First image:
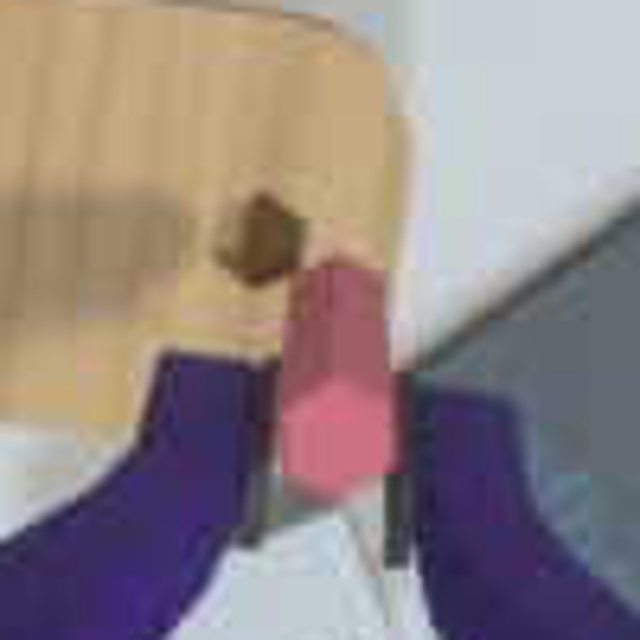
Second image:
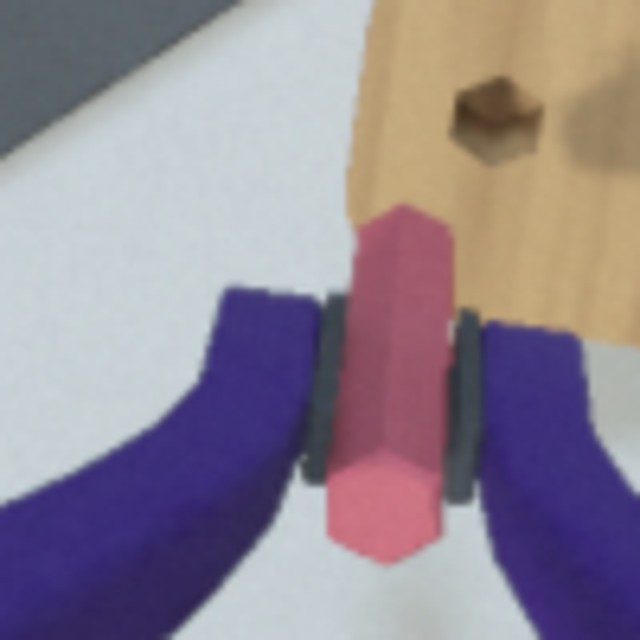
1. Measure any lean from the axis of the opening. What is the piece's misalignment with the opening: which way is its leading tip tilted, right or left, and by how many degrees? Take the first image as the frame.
Right, 2 degrees
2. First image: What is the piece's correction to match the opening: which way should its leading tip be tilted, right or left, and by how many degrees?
Left, 2 degrees
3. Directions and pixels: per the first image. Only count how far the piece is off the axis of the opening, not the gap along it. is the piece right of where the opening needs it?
yes
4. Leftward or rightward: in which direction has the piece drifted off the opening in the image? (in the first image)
Rightward
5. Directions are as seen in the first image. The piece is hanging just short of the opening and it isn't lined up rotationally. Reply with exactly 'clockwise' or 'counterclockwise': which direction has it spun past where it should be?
counterclockwise
